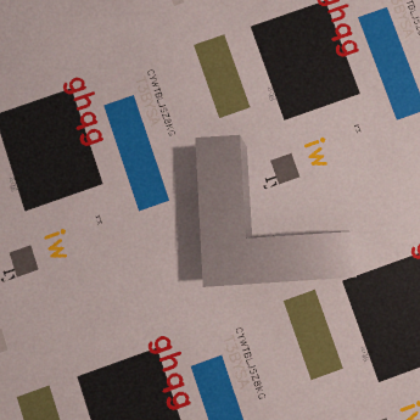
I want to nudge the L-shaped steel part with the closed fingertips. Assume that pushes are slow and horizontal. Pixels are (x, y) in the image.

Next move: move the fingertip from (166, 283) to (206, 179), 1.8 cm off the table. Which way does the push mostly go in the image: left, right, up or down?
up

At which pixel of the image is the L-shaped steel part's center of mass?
(257, 229)

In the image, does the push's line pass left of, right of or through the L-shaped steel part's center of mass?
Left of it

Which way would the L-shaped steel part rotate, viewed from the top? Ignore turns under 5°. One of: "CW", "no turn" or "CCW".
CW
